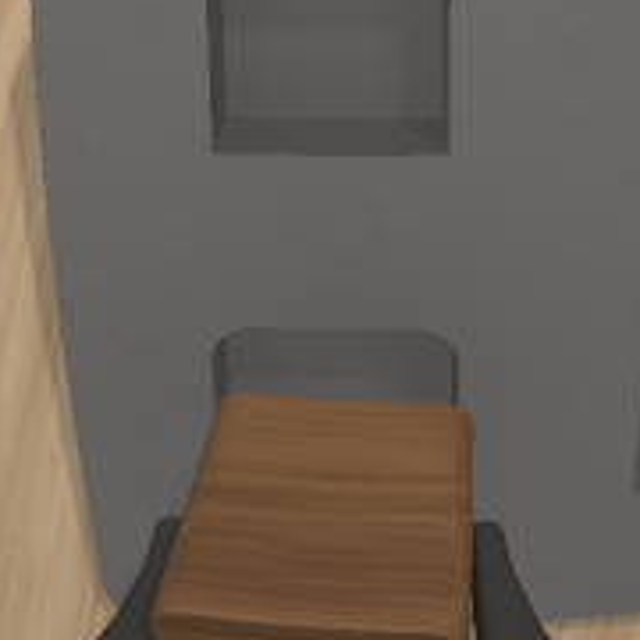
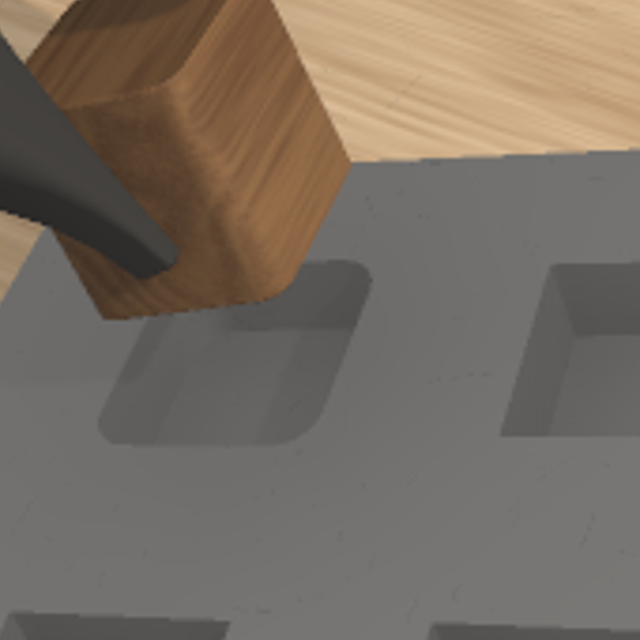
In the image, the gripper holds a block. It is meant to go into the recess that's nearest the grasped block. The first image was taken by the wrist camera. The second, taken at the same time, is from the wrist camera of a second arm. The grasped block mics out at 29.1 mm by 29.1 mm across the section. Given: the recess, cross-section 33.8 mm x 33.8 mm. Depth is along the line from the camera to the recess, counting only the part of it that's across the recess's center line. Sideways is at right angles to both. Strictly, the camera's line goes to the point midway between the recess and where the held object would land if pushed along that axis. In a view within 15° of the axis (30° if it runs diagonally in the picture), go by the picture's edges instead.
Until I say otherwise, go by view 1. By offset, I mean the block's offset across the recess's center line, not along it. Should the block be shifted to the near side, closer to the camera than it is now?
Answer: No
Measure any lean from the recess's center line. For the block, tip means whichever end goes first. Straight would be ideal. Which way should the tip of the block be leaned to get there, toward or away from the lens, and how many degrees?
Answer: Away from the lens, 7.4°
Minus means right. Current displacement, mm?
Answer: -1.6 mm
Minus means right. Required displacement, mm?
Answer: 1.6 mm
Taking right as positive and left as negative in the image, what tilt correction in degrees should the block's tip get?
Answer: -4.5°
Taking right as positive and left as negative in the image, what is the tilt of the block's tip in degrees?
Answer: 4.5°
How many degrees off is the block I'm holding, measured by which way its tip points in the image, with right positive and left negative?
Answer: 4.5°
